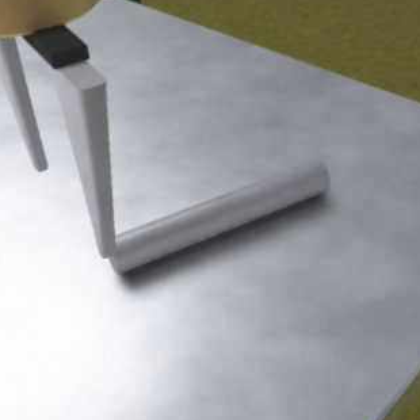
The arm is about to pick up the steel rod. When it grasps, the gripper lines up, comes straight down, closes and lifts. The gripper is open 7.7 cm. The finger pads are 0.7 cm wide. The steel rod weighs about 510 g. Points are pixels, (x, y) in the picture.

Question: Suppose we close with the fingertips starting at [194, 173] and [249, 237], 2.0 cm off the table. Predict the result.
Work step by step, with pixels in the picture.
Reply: Way in: clear.
The fingers overlap it by 0.3 cm from their tips.
They meet a corner or a slope.
That's too steep for friction to hold.
Answer: It slips out of the fingers as they lift.
